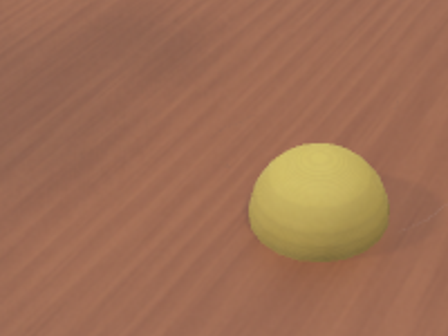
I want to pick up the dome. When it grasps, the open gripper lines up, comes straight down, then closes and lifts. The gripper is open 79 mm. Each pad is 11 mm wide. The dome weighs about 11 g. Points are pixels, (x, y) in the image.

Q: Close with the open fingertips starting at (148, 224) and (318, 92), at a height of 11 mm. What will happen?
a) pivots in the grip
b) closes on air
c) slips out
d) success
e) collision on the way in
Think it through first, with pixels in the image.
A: Way in: clear.
Between the pads: nothing. They close 4 mm to the side of it.
Answer: b
